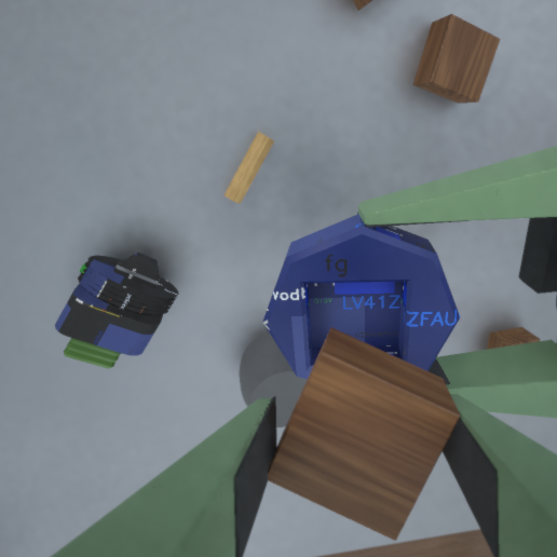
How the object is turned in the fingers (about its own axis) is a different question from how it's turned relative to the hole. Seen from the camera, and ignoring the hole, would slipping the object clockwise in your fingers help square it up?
No

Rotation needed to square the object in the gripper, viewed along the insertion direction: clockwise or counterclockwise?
Counterclockwise

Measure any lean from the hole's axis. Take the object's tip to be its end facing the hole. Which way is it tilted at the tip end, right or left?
right

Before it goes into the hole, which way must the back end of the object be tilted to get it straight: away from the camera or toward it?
The back end must be tilted 19° away from the camera.

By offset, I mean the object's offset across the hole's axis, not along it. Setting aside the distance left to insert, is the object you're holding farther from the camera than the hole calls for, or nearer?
Farther

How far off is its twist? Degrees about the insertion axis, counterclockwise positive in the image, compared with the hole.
-25

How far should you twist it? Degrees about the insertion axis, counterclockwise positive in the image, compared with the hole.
+25

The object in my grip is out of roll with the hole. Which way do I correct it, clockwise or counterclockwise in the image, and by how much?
Counterclockwise, by 25°.
